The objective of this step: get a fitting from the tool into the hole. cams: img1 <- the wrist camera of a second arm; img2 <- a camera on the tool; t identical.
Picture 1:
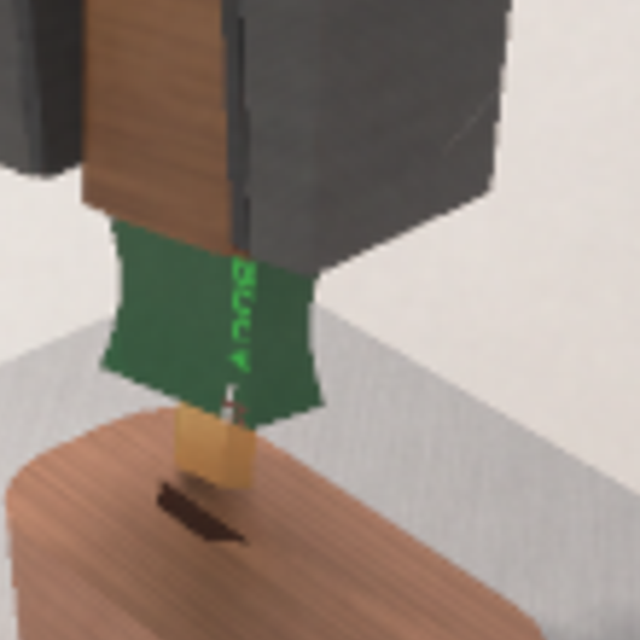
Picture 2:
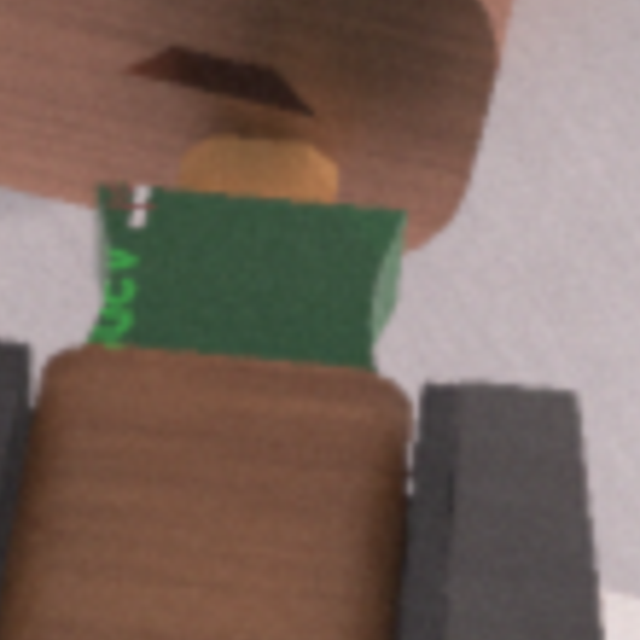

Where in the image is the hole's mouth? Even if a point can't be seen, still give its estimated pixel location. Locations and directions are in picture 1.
(192,516)

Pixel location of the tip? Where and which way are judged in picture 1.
(206,474)

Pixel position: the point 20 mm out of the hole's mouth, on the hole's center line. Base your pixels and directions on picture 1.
(185,303)

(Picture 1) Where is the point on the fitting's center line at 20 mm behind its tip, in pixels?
(216,241)

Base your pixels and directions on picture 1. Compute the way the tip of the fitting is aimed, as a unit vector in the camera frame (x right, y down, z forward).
[-0.04, 0.86, 0.51]

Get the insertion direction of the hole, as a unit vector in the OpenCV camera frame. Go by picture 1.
[0.03, 0.74, 0.67]

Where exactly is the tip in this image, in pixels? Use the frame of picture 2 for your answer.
(260,149)

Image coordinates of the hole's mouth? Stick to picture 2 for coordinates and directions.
(221,76)

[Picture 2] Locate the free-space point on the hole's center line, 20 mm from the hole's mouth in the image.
(149,278)

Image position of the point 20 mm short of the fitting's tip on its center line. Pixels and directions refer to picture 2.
(227,409)

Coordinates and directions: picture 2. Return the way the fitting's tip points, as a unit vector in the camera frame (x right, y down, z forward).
[0.12, -0.78, 0.61]

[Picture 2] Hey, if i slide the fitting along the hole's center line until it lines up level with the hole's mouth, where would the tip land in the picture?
(263,142)

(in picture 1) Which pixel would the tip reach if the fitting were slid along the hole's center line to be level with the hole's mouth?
(206,481)

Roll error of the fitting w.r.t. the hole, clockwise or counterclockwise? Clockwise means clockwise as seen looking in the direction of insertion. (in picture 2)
counterclockwise

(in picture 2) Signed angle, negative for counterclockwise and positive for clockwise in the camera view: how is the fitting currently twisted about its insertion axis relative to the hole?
-5°

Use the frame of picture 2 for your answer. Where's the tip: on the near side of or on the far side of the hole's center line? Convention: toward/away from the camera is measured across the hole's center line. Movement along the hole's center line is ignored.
far side

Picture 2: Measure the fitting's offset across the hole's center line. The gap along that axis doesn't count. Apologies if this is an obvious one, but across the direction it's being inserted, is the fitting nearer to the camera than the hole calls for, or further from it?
further

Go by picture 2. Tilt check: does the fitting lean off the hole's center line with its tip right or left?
left

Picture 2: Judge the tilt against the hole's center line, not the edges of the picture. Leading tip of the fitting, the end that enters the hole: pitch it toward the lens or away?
Away

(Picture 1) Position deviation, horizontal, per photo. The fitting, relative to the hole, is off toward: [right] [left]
Right

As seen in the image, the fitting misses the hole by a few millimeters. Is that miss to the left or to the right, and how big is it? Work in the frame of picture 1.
To the right, 1.2 mm
